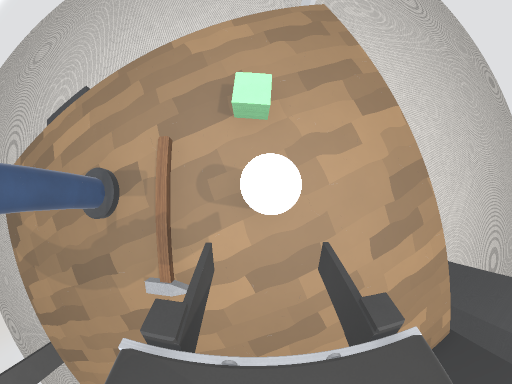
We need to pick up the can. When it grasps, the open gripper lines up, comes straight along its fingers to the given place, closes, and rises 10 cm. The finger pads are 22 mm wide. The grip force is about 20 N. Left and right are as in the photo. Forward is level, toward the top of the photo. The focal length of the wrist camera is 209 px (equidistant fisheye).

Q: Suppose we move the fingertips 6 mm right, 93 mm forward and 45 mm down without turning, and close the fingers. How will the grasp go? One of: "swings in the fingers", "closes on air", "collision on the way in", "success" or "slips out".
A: closes on air

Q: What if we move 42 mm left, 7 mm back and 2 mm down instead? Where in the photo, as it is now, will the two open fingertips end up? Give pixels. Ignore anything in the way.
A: (155, 261) and (255, 267)

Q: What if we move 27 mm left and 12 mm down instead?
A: (179, 250) and (277, 253)

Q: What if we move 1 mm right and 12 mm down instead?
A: (217, 253) and (316, 252)

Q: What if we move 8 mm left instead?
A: (200, 256) and (308, 257)
